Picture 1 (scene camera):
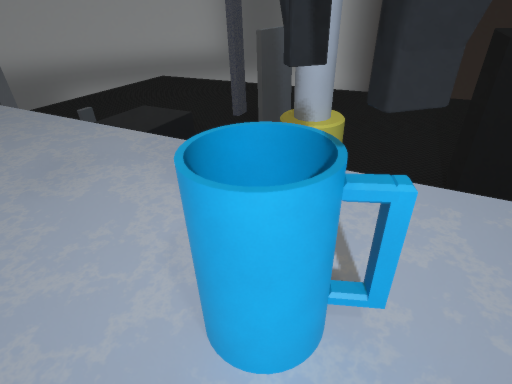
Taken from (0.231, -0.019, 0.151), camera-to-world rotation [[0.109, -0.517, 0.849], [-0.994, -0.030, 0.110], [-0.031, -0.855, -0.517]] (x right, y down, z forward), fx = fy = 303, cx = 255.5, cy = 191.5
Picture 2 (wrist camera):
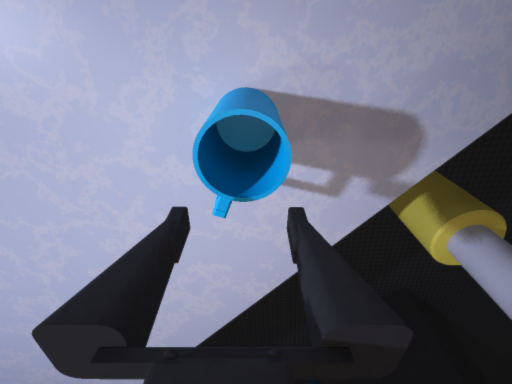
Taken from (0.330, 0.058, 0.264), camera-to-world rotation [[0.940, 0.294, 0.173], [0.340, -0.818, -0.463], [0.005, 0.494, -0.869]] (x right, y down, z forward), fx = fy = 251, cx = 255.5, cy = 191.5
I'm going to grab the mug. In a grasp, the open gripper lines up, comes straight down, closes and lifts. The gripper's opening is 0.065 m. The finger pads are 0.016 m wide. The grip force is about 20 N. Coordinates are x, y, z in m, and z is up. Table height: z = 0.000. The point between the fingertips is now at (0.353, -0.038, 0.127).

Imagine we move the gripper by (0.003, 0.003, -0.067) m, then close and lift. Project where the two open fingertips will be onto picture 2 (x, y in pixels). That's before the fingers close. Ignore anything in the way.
(210, 171) and (283, 172)

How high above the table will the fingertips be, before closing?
0.060 m

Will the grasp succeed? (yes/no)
yes

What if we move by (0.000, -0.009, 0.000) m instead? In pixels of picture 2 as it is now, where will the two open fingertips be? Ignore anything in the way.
(186, 228) and (282, 228)

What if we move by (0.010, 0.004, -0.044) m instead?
(215, 186) and (294, 186)

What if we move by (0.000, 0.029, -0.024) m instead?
(206, 165) and (299, 165)

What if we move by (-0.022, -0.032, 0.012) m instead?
(142, 256) and (240, 256)
